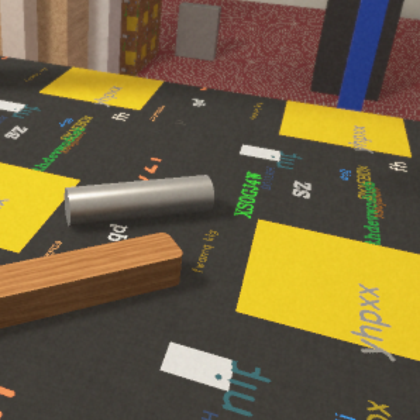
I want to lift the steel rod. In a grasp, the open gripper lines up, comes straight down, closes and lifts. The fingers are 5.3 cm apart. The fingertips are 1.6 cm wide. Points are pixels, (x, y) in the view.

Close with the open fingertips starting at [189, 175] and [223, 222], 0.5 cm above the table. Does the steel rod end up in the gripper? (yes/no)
yes
